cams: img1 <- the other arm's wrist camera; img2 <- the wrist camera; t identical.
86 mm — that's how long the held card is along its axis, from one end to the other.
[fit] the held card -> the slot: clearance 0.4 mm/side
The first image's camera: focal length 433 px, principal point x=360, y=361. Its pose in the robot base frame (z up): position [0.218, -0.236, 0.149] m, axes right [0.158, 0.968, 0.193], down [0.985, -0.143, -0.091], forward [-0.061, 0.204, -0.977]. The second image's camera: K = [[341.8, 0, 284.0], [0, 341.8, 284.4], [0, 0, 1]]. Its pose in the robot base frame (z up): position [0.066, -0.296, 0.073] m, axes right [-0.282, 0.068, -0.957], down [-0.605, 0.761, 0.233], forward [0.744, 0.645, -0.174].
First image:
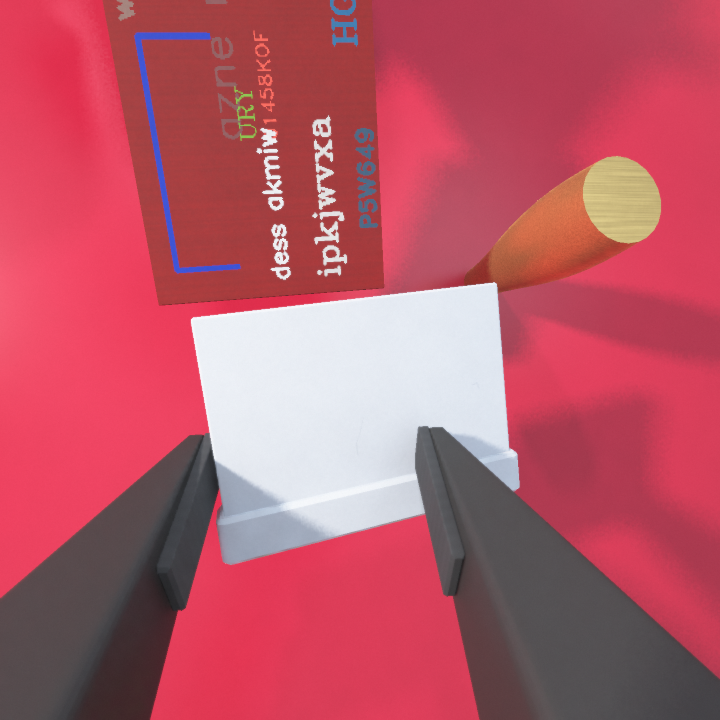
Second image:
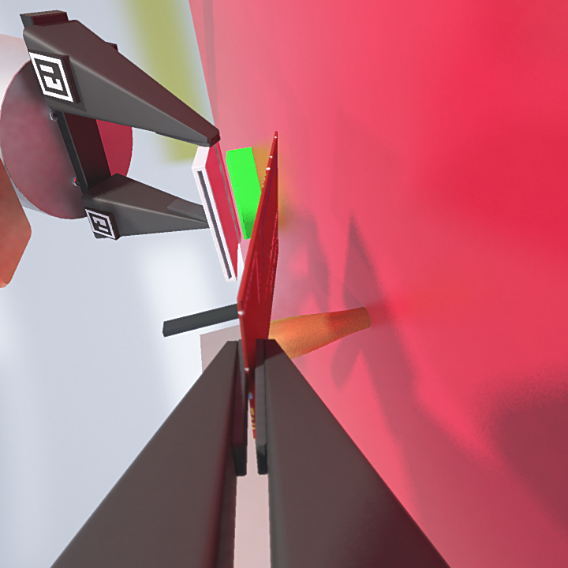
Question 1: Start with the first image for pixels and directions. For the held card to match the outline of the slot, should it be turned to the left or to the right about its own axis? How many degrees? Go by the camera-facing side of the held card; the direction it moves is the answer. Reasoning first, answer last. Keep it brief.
Across its leading end, its midline runs from x=165, y=305 to x=378, y=288
Matched to the slot, that would run from x=162, y=306 to x=375, y=287
So it's rolled about 7° to the left
Final answer: Right, 7 deg
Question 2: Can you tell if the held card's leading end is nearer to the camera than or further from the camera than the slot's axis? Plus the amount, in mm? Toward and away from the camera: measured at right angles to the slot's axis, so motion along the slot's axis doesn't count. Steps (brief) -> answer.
The first image: leading end at x=275, y=296, slot at x=354, y=299
The second image: leading end at x=277, y=199, slot at x=217, y=231
Let g be the gap along the axis, d the offset away from the first image's camera, and s the offset to the right in the first image
s ≈ -16.5 mm
In the first image it looks 2.8 mm out along the axis: 1.0 g - 0.01 d = 2.8
In the second image it looks 22.3 mm across the axis (right is positive): 0.98 d + 0.18 s = 22.3
Solving: g = 3.1 mm, d = 25.8 mm
Final answer: Further, 25.8 mm
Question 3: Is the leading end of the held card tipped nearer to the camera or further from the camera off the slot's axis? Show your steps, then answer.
Leading end at x=275, y=296
50 mm back along its center line: x=249, y=61
If it were straight, that would be at x=244, y=76
The difference has a component of 18.2 px nearer to the camera
At about 2.56 px/mm, that's 18.2 / 2.56 = 7.1 mm
Its rear end leans asin(7.1 / 50) = 8° that way, so its leading end points further from the camera
Final answer: Further
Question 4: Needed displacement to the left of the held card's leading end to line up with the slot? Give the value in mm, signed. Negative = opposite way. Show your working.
Leading end at x=275, y=296, slot at x=354, y=299
Gap along the axis ≈ 3.1 mm
Pushed straight in, it lands at x=277, y=309
Its miss has a component of 76.5 px to the left
Scale that way ≈ 4.63 px/mm
Offset = 76.5 / 4.63 = 16.5 mm
Final answer: -16.5
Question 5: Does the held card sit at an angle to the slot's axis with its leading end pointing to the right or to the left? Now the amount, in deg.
Left, 2 deg
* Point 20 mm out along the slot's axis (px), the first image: x=341, y=189
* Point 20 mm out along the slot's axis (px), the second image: x=214, y=257
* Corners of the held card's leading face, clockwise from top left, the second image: x=275, y=134, x=277, y=135, x=278, y=250, x=276, y=250
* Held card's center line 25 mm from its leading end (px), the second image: x=271, y=233
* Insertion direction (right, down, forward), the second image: [-0.09, -0.64, 0.76]
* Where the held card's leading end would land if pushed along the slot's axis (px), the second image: x=276, y=196
